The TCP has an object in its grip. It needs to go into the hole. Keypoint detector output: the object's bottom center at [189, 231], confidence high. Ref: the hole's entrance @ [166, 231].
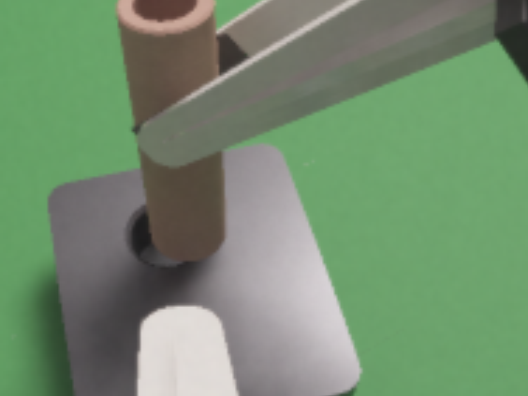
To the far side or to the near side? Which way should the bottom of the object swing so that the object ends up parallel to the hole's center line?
far side
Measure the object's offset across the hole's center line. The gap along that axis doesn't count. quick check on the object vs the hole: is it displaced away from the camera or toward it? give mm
toward the camera, 3 mm
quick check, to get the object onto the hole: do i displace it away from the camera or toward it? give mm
away from the camera, 3 mm
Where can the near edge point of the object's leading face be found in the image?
[192, 261]
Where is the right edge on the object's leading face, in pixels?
[226, 227]
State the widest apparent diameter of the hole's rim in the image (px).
75 px
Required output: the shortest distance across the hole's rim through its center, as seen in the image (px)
61 px
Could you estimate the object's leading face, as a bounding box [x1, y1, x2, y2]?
[151, 203, 226, 261]
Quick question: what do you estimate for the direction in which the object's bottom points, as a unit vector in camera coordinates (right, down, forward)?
[0.12, 0.67, 0.74]
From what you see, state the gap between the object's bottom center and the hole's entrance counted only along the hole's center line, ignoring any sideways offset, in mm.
3 mm
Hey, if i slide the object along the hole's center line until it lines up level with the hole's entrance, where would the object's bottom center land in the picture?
[189, 237]
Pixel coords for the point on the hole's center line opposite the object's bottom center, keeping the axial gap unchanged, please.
[166, 226]
